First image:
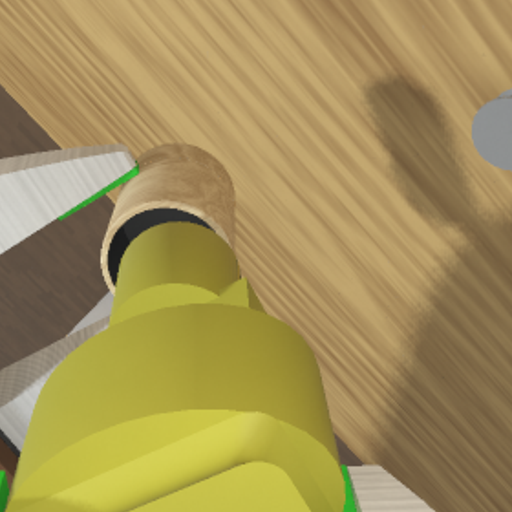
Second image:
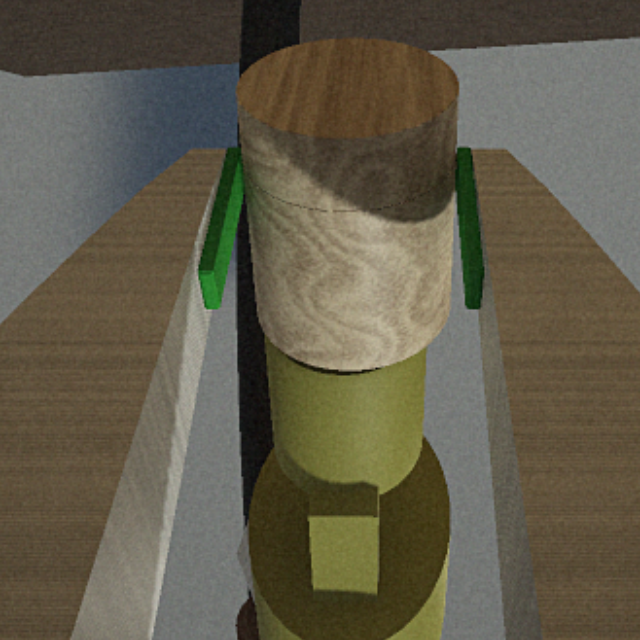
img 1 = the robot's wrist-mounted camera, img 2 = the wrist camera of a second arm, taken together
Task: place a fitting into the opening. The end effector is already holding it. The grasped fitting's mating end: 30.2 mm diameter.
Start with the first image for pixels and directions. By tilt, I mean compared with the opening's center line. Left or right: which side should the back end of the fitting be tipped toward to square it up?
Left
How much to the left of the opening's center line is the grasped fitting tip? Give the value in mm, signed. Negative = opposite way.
-4
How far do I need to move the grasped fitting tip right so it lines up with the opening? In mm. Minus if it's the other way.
-4
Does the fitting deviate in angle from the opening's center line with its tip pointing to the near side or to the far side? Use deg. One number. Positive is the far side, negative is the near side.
0.9
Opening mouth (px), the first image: [167, 265]
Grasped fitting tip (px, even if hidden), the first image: [180, 276]
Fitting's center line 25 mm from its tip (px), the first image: [177, 327]
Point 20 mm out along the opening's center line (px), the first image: [160, 303]
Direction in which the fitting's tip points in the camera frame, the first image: [-0.01, -0.60, 0.80]
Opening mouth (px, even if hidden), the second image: [354, 300]
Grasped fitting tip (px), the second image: [346, 314]
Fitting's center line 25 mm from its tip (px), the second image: [348, 406]
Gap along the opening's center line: 6 mm
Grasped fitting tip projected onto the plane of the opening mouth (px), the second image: [345, 288]
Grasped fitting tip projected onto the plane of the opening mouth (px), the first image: [181, 265]
